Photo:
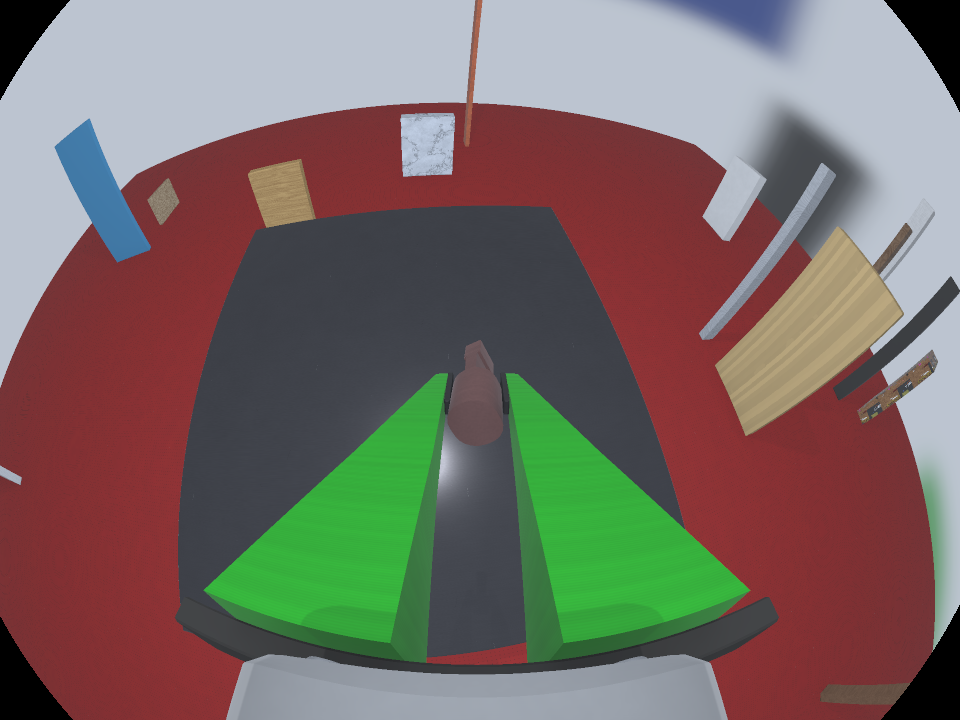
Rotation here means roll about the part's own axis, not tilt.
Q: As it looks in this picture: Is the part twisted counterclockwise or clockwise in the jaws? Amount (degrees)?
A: counterclockwise, 26 degrees
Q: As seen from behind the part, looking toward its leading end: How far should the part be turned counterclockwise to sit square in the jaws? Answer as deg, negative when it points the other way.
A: -26
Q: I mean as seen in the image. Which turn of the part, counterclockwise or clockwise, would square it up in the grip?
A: clockwise
